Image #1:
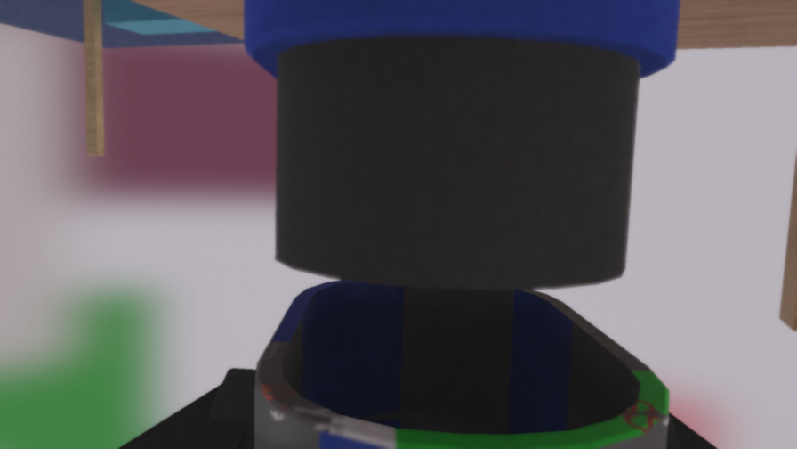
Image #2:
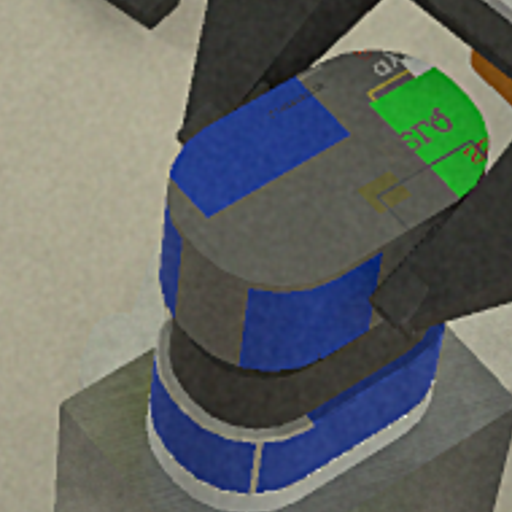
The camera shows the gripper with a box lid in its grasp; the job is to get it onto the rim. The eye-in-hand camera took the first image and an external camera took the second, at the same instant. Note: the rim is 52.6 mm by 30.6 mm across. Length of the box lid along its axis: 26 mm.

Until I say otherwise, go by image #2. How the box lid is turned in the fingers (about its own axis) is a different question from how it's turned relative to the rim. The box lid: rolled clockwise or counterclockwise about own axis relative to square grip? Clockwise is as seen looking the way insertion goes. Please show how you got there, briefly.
Across its leading end, its midline runs from (251, 183) to (381, 323)
Square in the fingers, that would run from (242, 190) to (390, 316)
So it's rolled about 7° clockwise
So: Clockwise

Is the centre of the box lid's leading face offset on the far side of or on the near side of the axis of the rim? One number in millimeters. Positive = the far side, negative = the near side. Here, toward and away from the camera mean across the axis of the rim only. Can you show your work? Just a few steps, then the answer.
Image #2: leading end at (315, 252), rim at (309, 276)
Image #1: leading end at (441, 325), rim at (432, 237)
Let g be the gap along the axis, d the offset away from image #2's camera, and s the offset to the right in image #2
s ≈ 0.4 mm
In image #2 it looks 4.4 mm out along the axis: 0.58 g + 0.82 d = 4.4
In image #1 it looks 10.0 mm out along the axis: 0.99 g + 0.1 d + 0.08 s = 10.0
Solving: g = 10.3 mm, d = -1.9 mm
So: -1.9
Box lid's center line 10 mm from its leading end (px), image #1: (438, 409)
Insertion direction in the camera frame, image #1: [0.03, -0.99, -0.11]
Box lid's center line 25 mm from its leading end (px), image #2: (328, 168)
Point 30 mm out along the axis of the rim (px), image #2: (324, 178)
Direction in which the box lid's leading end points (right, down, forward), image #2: [-0.01, 0.60, 0.80]
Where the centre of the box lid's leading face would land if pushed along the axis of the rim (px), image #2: (310, 285)
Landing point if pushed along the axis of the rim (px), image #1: (445, 237)
